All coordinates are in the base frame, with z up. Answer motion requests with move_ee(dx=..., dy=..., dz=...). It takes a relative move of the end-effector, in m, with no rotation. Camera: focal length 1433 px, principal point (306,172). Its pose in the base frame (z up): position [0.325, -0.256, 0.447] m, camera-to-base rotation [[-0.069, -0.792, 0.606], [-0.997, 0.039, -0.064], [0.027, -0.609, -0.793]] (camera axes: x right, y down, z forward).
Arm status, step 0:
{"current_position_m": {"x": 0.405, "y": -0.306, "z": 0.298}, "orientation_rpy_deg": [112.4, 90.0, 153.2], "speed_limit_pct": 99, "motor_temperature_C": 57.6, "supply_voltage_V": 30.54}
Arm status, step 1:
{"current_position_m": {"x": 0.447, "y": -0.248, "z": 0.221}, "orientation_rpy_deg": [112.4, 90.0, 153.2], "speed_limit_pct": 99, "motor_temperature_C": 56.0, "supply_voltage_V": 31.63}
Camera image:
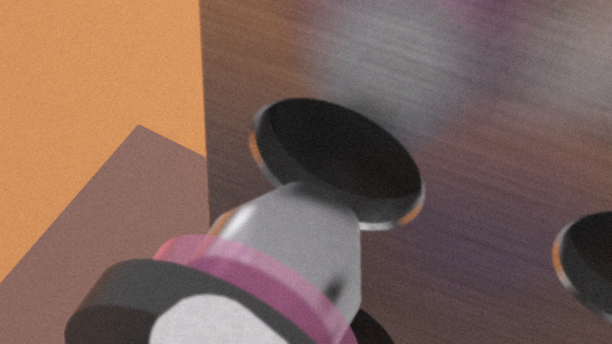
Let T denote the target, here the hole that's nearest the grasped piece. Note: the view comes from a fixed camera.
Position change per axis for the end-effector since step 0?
{"x": 0.042, "y": 0.058, "z": -0.077}
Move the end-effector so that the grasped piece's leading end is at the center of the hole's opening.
move_ee(dx=0.012, dy=-0.004, dz=0.000)
